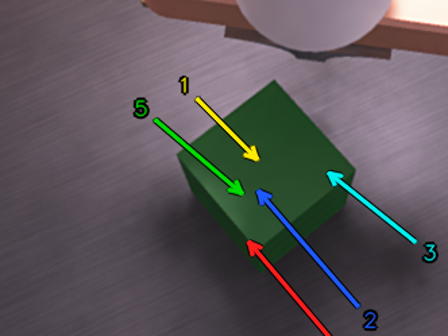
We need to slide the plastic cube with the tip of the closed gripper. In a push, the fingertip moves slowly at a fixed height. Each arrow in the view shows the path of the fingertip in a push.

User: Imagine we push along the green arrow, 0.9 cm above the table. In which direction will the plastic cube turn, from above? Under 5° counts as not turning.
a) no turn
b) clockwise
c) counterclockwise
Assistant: c
